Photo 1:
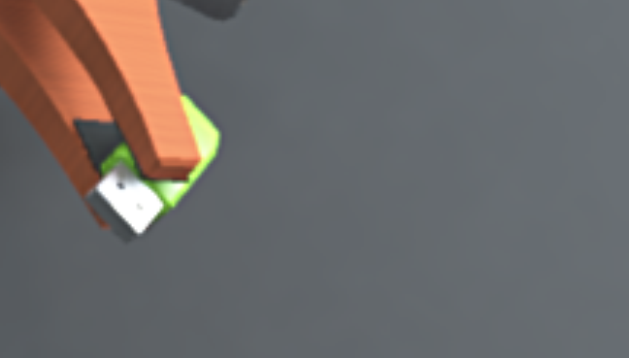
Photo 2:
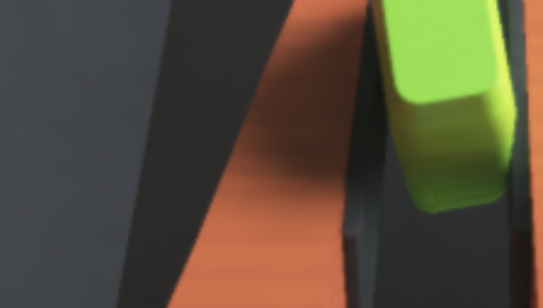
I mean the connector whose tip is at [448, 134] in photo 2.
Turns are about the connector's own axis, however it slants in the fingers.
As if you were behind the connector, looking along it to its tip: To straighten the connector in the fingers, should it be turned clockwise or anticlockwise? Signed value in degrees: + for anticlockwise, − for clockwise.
-10
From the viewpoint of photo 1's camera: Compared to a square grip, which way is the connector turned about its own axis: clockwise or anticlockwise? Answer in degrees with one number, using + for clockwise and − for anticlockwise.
10
